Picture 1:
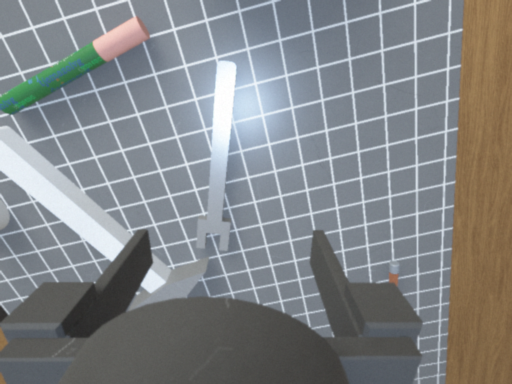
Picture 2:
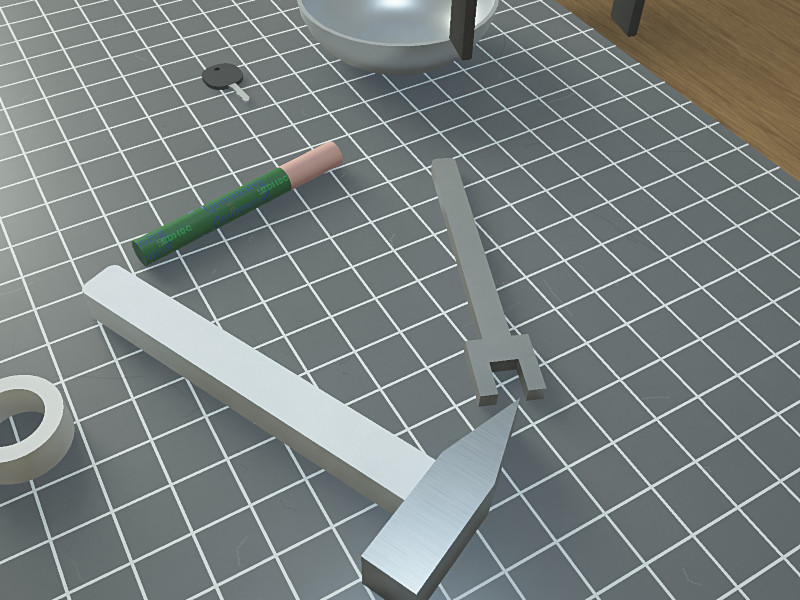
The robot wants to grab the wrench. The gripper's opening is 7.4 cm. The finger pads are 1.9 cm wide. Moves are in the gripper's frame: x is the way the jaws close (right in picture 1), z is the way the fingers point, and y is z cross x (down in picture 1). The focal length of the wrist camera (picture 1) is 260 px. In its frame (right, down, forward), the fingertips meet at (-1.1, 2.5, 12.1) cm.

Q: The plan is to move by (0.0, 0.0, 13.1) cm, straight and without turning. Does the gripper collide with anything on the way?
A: No
